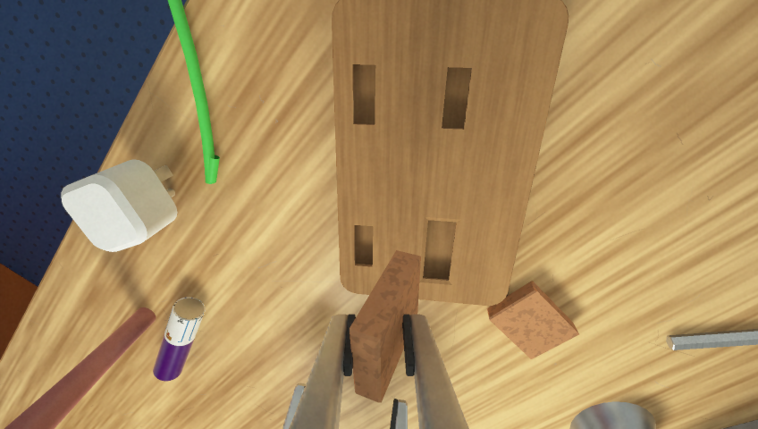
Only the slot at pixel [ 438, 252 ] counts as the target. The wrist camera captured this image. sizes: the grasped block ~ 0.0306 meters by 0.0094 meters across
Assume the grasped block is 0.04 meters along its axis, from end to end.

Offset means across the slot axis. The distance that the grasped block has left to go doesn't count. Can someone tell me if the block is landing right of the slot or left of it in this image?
It's landing left of it.
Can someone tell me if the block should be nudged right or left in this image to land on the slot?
It should be nudged right.
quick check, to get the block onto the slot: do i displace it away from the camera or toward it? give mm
away from the camera, 14 mm
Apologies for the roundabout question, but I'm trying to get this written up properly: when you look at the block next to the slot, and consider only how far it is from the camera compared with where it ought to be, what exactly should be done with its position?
Move it farther from the camera
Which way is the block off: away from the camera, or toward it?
toward
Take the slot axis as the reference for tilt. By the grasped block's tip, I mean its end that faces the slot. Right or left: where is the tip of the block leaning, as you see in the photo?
right
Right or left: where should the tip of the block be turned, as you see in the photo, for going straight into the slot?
left
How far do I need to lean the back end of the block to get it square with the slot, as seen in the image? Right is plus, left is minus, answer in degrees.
16°
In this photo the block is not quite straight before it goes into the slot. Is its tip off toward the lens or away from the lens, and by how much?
Toward the lens, 5°
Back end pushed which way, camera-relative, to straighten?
Toward the camera.
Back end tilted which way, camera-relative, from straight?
Away from the camera.
